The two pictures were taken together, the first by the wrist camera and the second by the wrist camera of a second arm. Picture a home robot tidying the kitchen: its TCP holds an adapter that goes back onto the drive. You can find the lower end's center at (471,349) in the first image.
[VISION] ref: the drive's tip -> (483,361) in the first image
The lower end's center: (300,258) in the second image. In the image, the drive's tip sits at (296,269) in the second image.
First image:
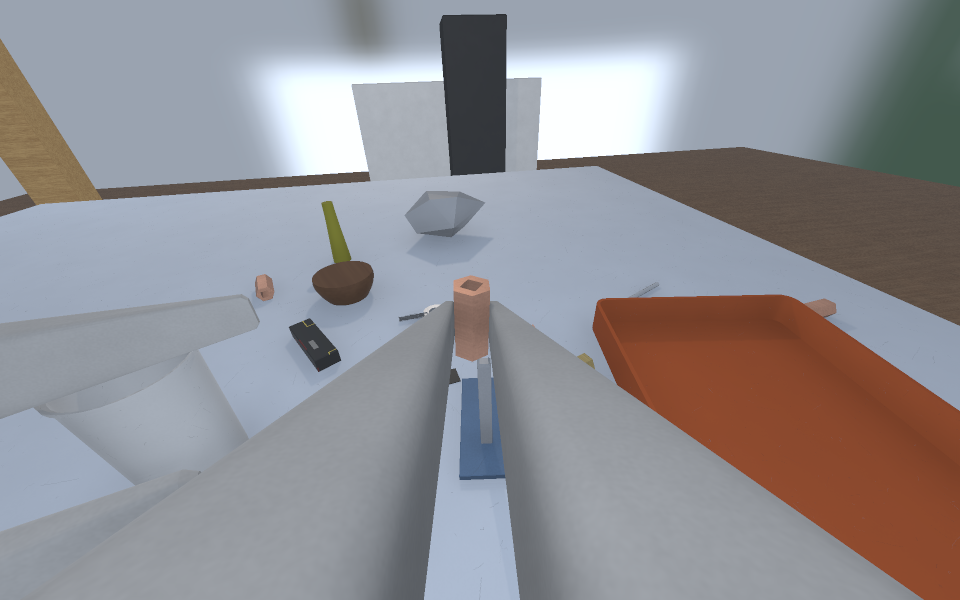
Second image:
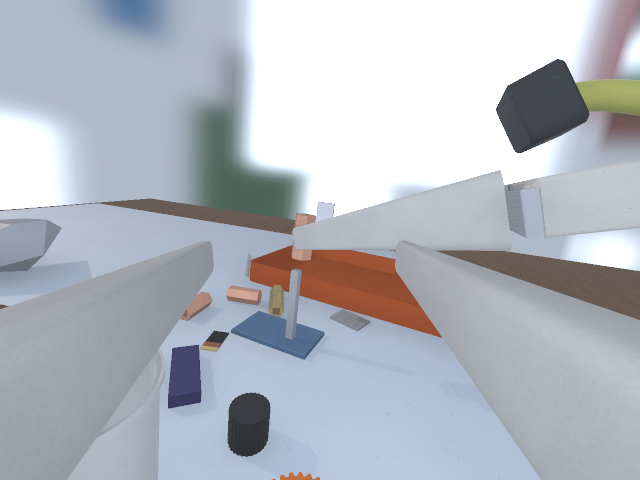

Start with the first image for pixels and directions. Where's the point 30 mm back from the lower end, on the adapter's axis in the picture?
(471,290)
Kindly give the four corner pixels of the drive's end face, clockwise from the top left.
(478,357), (489,356), (489,364), (478,365)
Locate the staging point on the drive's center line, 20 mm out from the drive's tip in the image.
(482,326)
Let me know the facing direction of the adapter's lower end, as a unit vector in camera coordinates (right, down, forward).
[-0.01, 0.84, 0.54]
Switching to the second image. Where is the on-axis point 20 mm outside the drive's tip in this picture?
(298,244)
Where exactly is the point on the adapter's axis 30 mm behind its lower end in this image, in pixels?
(305,217)
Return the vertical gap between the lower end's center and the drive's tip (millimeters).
12 mm
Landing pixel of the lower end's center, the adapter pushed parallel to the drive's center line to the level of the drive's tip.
(299,273)
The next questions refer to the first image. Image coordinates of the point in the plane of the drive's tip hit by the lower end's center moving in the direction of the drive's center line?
(472,369)
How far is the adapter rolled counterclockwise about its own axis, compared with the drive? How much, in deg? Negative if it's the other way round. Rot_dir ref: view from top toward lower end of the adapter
-28
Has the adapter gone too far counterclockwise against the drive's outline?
No
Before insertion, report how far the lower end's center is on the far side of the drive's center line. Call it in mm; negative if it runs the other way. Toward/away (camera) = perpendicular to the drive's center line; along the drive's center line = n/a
-5
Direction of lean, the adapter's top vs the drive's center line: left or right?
Right
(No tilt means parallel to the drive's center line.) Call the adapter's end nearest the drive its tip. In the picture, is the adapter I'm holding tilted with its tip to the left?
Yes
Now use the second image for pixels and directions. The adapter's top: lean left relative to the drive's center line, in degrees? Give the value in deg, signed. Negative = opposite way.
-1
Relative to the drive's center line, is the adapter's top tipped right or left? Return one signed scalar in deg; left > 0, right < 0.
-1
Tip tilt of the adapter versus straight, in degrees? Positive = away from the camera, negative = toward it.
-2°
